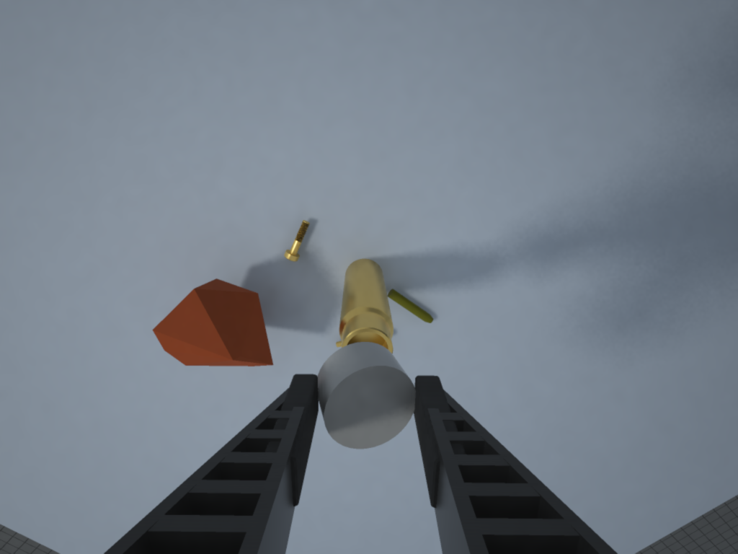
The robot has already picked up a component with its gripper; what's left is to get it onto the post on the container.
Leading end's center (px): [358, 380]
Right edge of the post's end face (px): [392, 350]
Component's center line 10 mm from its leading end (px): [366, 397]
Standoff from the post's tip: 30.6 mm
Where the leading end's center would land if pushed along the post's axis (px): [358, 336]
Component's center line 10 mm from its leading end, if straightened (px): [358, 399]

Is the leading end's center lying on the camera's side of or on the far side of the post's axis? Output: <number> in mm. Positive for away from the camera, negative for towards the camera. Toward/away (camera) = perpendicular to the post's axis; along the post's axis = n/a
-7.3

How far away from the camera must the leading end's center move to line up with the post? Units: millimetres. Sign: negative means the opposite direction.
7.3

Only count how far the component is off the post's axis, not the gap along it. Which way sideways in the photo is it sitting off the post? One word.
left

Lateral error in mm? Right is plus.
-3.6 mm

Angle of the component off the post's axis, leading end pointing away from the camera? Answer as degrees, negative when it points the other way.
2

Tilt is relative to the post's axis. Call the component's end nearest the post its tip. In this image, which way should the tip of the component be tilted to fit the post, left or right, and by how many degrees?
Right, 15 degrees

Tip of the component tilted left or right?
Left
